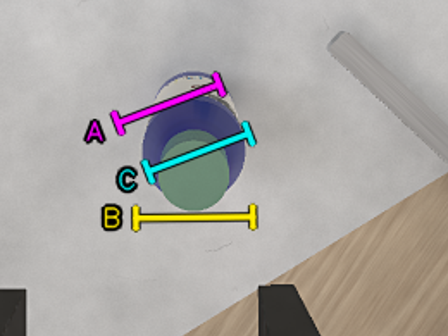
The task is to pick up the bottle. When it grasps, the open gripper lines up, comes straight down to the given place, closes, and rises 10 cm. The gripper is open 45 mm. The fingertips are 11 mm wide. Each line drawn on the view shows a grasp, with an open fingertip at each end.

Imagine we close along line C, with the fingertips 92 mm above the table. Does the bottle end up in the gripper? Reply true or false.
true
